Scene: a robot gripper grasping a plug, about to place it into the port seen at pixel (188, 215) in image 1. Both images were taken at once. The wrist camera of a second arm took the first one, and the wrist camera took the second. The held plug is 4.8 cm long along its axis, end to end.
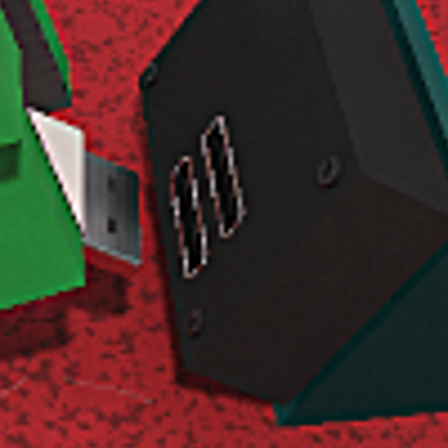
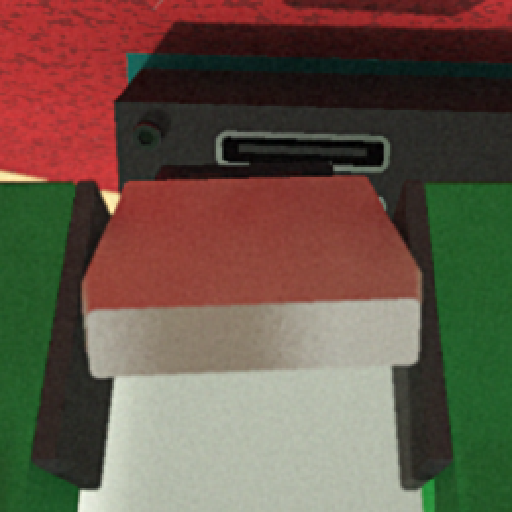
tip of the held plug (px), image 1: (134, 224)
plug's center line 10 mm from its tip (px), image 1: (83, 203)
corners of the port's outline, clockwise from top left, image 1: (186, 158), (205, 258), (189, 275), (172, 175)
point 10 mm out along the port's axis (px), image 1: (142, 195)
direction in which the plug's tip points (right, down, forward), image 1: [0.86, 0.38, 0.35]
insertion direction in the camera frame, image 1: [0.79, 0.38, 0.48]
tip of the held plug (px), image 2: (245, 176)
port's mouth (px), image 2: (302, 151)
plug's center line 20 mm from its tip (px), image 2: (249, 225)
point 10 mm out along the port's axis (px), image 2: (301, 175)
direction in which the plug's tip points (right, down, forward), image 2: [-0.07, -0.22, 0.97]
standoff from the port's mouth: 12.2 mm
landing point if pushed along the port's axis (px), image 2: (252, 147)
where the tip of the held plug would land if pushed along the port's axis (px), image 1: (192, 248)
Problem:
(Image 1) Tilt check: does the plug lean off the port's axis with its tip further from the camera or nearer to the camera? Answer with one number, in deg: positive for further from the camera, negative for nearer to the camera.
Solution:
-8
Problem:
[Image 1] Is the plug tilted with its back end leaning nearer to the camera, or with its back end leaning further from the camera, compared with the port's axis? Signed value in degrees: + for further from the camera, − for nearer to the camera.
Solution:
8
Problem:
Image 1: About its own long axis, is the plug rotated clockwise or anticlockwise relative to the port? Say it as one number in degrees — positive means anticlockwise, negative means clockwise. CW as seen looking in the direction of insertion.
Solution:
1
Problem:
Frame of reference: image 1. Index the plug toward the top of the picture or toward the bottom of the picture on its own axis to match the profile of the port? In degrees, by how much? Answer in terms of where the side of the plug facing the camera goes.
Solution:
down, 1°
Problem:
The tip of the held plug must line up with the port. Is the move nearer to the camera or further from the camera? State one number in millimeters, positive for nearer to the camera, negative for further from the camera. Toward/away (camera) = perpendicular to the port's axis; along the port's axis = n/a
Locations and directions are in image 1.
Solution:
-6.6
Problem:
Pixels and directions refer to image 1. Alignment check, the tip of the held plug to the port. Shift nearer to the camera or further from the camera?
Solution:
further
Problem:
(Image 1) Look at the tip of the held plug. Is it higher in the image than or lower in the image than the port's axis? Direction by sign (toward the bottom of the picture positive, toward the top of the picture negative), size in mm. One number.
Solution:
5.2
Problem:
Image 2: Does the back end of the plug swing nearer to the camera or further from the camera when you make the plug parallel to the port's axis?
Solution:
further
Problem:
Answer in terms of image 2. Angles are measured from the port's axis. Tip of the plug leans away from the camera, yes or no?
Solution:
Yes
